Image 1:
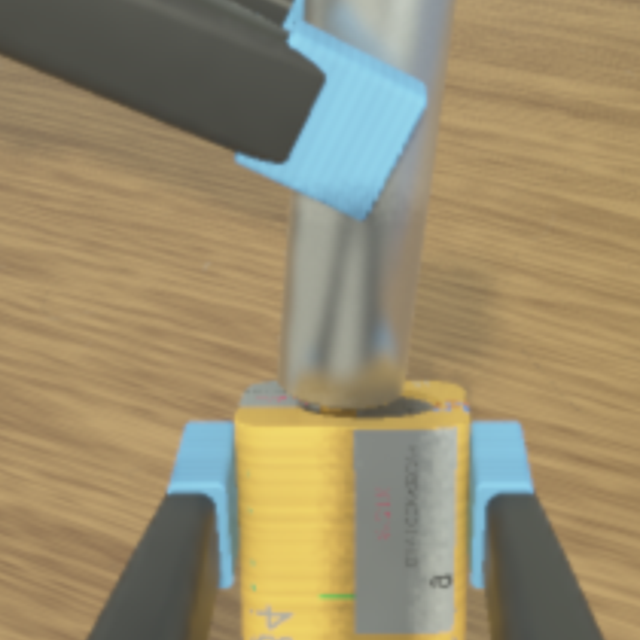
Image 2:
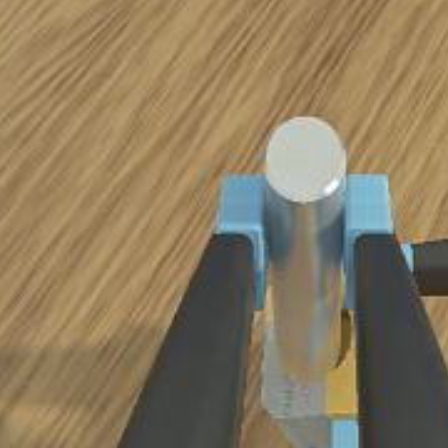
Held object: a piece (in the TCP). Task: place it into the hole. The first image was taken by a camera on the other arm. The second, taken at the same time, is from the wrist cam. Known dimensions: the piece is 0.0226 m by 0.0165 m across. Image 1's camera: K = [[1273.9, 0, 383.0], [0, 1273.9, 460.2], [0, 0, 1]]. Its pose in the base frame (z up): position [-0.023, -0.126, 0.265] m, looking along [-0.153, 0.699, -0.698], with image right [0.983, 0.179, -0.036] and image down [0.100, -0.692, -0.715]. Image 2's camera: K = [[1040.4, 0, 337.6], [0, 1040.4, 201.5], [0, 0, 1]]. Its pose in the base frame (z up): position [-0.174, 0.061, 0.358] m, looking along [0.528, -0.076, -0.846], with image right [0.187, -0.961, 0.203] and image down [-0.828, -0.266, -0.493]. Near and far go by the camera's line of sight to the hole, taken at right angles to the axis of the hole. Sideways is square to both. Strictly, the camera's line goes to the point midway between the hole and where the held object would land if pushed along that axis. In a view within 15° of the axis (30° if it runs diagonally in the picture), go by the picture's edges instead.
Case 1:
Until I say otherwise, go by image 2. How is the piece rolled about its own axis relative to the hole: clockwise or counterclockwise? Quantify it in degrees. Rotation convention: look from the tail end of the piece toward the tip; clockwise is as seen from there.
counterclockwise, 1°
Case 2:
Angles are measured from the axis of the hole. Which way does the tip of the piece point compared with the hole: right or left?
Left
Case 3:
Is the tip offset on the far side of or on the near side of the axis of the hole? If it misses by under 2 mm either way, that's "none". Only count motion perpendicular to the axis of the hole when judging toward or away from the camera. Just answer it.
near side
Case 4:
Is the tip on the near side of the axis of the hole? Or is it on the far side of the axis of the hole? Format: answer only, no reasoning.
near side
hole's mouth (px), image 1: x=368, y=402
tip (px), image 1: x=340, y=387
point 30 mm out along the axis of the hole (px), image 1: x=368, y=231
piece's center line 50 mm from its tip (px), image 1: x=368, y=110
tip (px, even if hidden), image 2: x=307, y=345
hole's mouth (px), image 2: x=317, y=330
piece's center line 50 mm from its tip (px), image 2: x=305, y=225
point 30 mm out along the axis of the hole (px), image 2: x=285, y=275
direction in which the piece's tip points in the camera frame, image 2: [-0.01, 0.62, 0.78]
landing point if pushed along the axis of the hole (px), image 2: x=310, y=349
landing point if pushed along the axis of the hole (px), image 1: x=340, y=399
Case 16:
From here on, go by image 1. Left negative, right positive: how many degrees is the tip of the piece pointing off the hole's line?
-6°
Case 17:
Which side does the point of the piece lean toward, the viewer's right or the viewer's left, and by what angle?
The viewer's left, 6°
